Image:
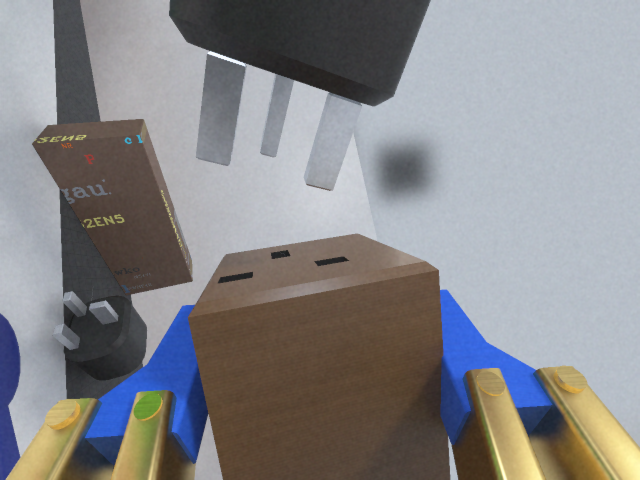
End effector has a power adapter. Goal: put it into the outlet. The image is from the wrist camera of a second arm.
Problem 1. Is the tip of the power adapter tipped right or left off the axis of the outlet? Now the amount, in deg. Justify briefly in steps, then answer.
Tip at (267, 160)
20 mm back along its center line: (288, 68)
If it were straight, that would be at (254, 70)
The difference has a component of 32.8 px right
At about 4.63 px/mm, that's 32.8 / 4.63 = 7.1 mm
Its tail end leans asin(7.1 / 20) = 21° that way, so its tip points left
Answer: left, 21 degrees

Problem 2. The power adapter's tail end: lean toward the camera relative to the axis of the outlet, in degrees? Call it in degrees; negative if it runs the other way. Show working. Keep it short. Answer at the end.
If it were straight, the power adapter would be seen about 96° from end-on
It's seen about 74° from end-on
Its tail end leans 96 - 74 = 22° toward the camera, so its tip points away from the camera
Answer: 22

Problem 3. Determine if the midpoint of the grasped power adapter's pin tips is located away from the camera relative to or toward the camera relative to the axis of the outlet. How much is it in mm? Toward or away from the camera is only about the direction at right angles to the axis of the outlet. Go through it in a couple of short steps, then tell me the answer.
Tip at (267, 160), outlet at (282, 260)
Gap along the axis ≈ 25.0 mm
Pushed straight in, it lands at (283, 261)
Its miss has a component of 2.0 px toward the camera
Scale that way ≈ 0.89 px/mm
Offset = 2.0 / 0.89 = 2.2 mm
Answer: toward, 2.2 mm

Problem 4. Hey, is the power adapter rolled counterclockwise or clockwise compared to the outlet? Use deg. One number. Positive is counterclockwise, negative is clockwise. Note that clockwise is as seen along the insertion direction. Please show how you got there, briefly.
Across its tip, its midline runs from (205, 144) to (323, 174)
Matched to the outlet, that would run from (205, 144) to (323, 174)
So it's rolled about 0°
Answer: 0
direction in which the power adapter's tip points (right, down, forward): [-0.30, 0.84, 0.46]
